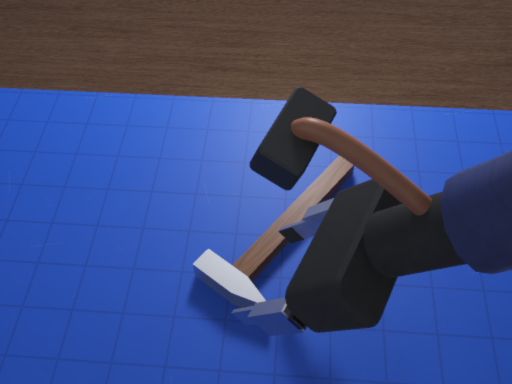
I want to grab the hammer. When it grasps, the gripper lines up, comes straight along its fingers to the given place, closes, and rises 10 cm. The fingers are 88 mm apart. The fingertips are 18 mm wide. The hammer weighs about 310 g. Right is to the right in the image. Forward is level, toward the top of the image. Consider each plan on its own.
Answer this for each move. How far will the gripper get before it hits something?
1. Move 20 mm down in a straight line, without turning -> All the way
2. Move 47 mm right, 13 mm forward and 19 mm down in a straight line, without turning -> All the way
